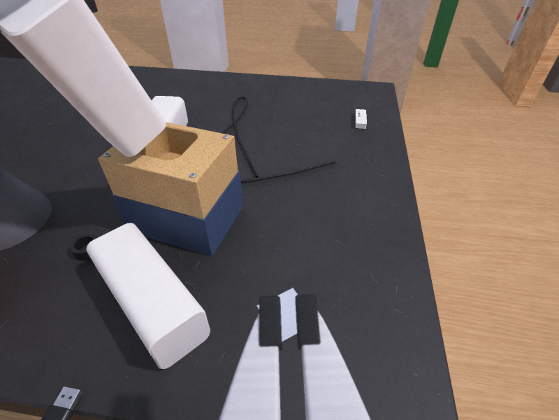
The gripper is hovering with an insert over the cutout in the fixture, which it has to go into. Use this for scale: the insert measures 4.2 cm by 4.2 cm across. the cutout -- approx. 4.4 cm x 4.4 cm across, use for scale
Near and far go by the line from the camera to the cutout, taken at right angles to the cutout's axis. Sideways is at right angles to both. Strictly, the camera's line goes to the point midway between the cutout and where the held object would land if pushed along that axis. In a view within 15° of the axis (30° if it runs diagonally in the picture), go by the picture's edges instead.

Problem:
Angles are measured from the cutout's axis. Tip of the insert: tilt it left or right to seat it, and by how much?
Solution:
Left by 15.8°
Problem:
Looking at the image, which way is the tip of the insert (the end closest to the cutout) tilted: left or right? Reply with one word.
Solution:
right
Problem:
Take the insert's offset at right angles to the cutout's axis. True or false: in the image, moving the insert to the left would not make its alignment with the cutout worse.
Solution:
False
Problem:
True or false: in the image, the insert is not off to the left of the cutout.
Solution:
False
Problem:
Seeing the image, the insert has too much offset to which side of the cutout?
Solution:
The left
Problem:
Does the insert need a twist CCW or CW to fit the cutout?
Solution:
It needs a 23.2° twist CCW.
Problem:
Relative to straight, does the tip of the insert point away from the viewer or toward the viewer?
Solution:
away
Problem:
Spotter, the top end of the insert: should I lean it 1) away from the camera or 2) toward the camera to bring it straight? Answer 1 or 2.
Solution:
1
